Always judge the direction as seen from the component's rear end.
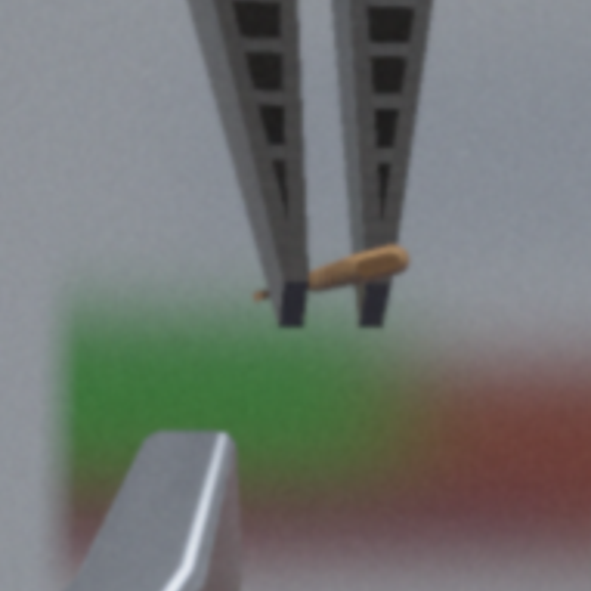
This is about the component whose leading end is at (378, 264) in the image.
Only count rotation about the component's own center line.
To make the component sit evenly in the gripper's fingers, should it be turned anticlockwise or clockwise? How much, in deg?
anticlockwise, 14.3 degrees
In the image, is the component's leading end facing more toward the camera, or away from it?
toward
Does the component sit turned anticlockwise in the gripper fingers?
no
